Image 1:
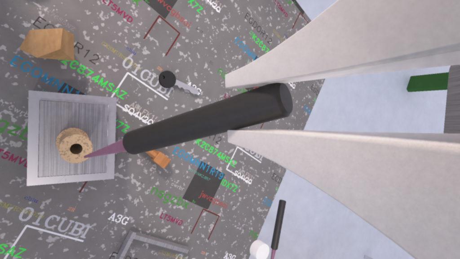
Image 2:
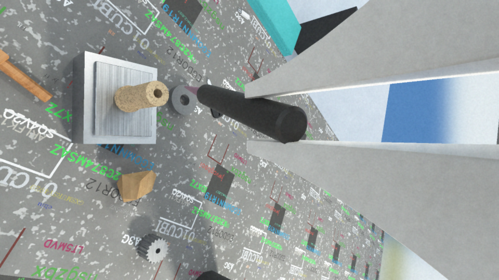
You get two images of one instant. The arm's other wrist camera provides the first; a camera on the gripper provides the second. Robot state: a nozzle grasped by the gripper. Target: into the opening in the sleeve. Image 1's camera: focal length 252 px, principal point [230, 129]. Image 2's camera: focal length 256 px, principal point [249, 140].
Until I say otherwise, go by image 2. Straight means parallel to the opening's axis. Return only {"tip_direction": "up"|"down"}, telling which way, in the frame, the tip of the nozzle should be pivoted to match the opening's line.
{"tip_direction": "down"}

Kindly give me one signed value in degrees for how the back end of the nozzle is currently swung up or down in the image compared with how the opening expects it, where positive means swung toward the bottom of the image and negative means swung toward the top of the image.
+8°

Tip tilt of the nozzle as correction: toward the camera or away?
As correction, the tip should be tilted 25° toward the camera.

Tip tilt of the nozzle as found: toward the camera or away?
As found, the tip is tilted 25° away from the camera.

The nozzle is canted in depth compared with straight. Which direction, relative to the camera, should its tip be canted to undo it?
Toward the camera

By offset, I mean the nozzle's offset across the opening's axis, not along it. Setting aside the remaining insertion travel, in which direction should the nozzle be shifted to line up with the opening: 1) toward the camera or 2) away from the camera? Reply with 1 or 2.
2

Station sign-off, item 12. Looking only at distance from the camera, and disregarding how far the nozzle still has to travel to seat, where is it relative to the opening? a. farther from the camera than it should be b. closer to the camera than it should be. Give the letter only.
b

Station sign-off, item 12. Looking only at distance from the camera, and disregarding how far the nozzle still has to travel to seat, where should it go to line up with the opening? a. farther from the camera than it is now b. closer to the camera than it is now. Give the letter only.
a
